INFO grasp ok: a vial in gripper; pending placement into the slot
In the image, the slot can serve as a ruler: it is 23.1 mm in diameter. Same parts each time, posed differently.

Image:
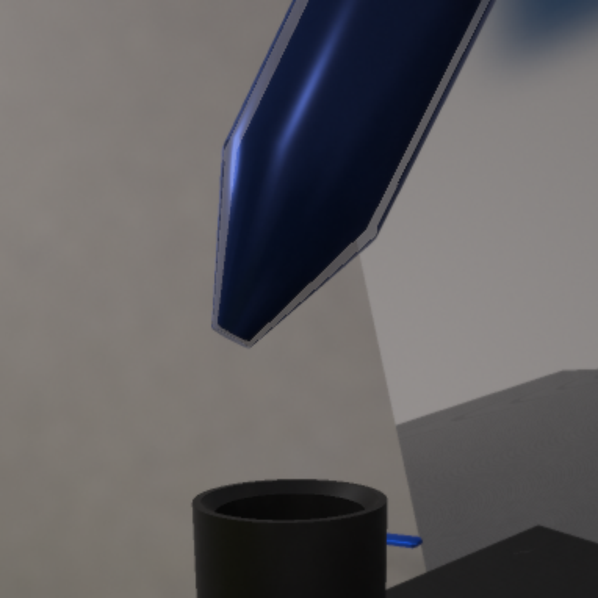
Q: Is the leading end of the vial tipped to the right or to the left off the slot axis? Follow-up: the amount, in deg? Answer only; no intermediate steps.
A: left, 28.0°
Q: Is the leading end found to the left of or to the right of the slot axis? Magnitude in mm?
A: left, 7.7 mm
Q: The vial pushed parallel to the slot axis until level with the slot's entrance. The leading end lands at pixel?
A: (236, 513)

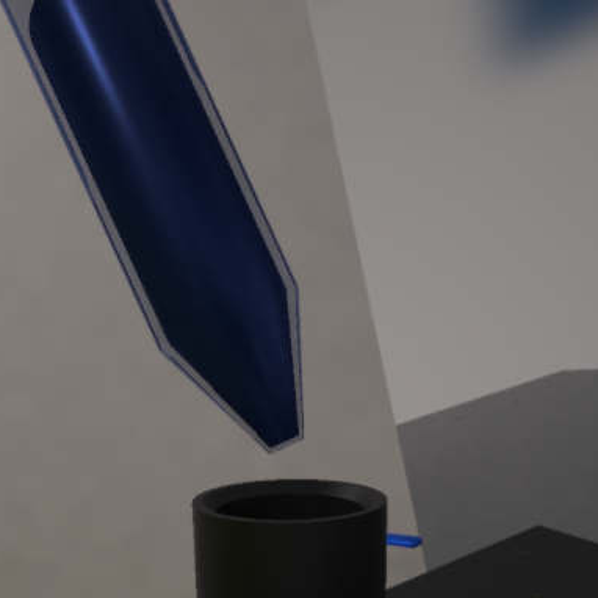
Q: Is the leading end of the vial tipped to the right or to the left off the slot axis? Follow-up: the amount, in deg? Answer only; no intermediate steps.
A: right, 23.5°
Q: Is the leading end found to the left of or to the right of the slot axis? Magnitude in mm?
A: left, 0.3 mm
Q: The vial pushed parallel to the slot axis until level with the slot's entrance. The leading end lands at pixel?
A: (287, 503)

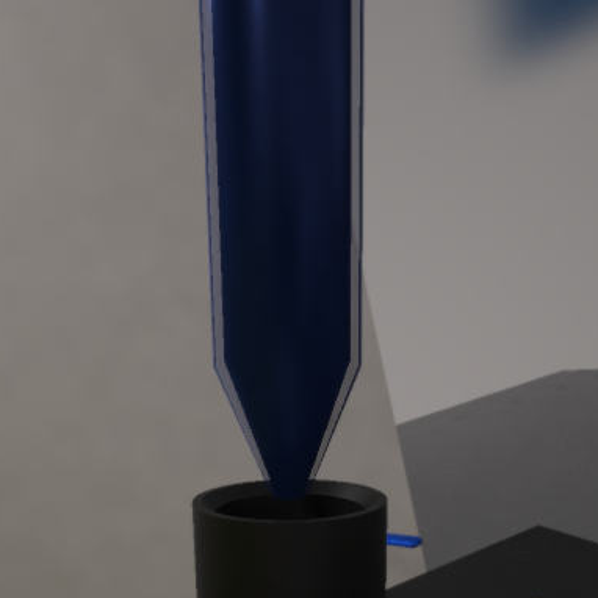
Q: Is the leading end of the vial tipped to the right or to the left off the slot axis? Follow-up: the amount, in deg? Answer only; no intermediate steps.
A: 0.0°
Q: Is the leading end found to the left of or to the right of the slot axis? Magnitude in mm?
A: 0.0 mm
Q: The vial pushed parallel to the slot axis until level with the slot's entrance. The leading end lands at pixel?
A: (289, 497)

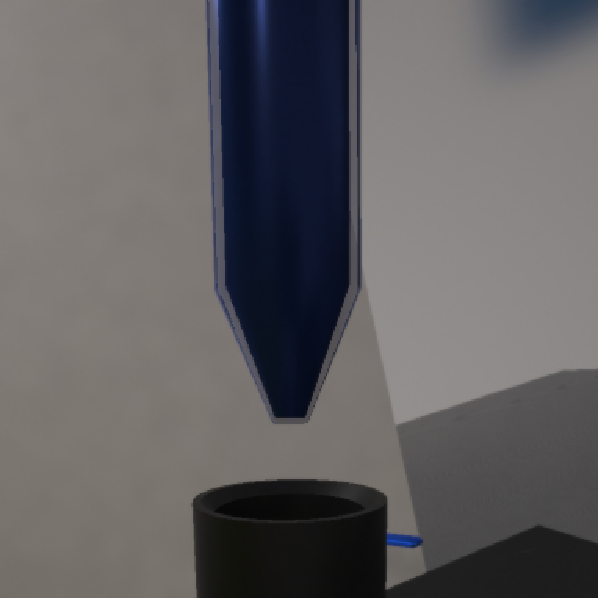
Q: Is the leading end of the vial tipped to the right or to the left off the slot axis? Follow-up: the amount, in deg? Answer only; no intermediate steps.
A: 0.0°
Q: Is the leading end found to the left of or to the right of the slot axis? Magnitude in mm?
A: right, 0.3 mm
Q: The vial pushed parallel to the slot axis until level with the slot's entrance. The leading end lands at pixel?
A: (291, 494)

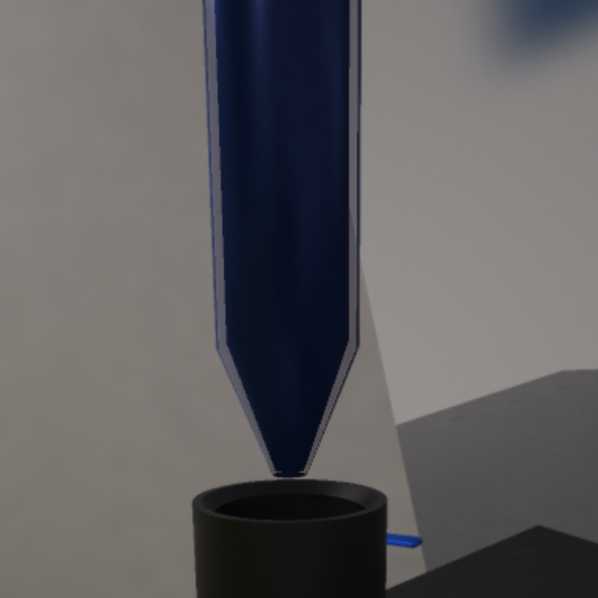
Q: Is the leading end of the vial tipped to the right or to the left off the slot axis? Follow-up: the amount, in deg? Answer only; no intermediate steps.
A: 0.0°
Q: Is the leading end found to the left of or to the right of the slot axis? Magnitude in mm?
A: right, 0.1 mm
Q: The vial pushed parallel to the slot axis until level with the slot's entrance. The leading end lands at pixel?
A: (290, 492)

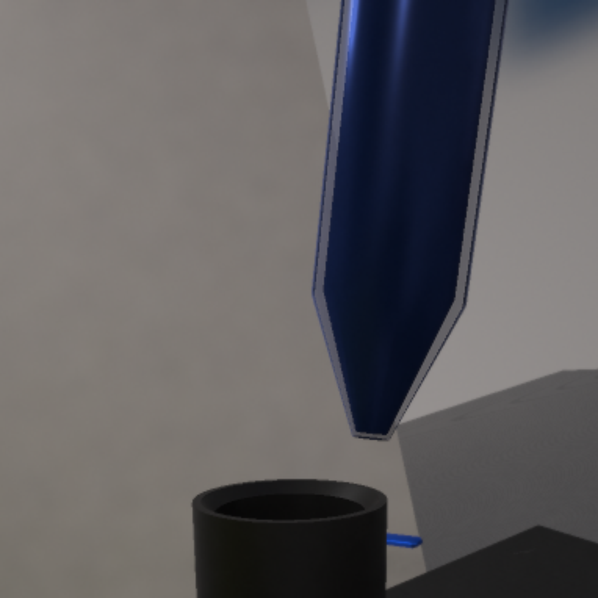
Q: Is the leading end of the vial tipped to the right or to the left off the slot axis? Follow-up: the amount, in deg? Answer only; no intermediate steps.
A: left, 6.5°
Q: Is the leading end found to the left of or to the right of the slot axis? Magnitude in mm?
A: right, 12.1 mm
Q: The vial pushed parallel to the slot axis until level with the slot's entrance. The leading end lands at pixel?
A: (370, 498)

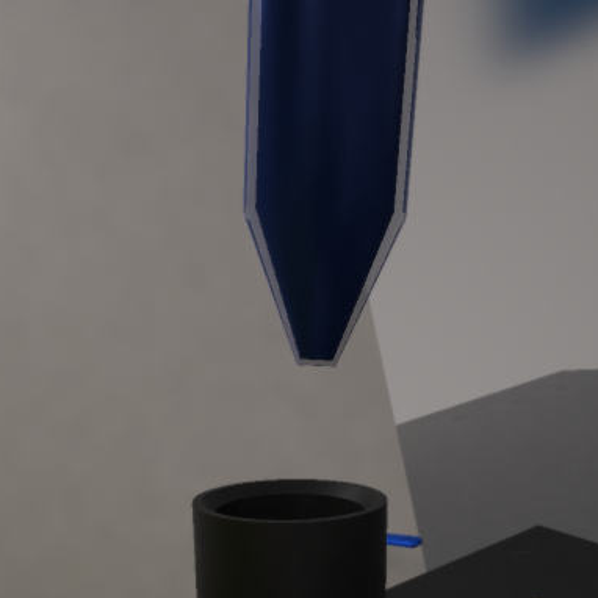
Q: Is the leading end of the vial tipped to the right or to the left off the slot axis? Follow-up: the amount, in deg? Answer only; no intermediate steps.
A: left, 3.5°
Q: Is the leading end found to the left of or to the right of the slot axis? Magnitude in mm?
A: right, 4.1 mm
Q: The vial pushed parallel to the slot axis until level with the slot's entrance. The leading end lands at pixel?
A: (317, 501)

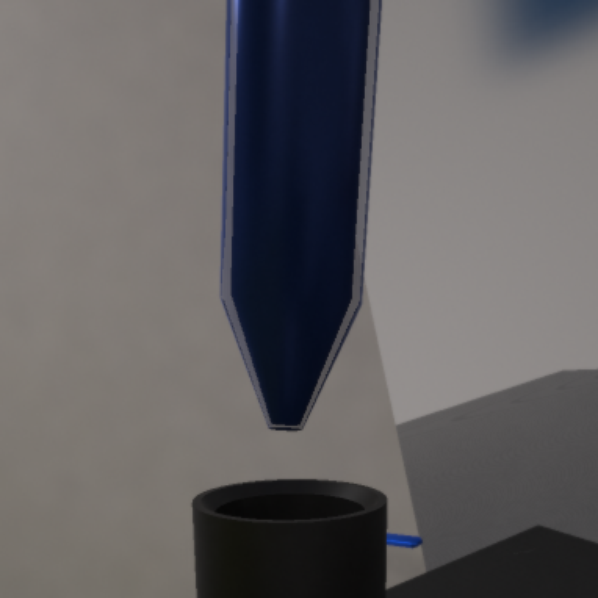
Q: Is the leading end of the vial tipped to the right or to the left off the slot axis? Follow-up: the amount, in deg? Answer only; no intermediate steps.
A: left, 3.5°
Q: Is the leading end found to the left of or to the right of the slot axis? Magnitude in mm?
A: left, 0.5 mm
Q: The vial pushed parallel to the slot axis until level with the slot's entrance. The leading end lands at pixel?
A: (286, 489)
